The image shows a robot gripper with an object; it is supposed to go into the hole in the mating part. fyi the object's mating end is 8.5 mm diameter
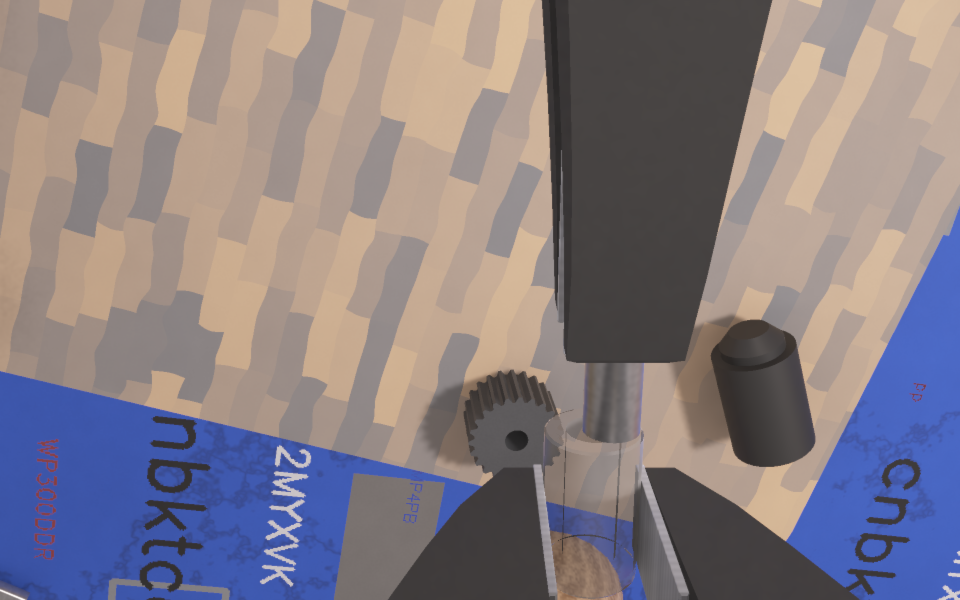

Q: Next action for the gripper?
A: Move the object 3 mm to the left and 11 mm further from the camera. Then guide it straight in.
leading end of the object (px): [611, 429]
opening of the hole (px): [593, 429]
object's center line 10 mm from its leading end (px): [614, 367]
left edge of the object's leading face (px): [582, 427]
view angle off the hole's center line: 62 degrees
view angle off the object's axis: 62 degrees
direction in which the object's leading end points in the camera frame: [0.00, 0.94, 0.35]
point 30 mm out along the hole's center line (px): [601, 250]
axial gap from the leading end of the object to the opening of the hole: 6 mm
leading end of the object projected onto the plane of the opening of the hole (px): [609, 465]
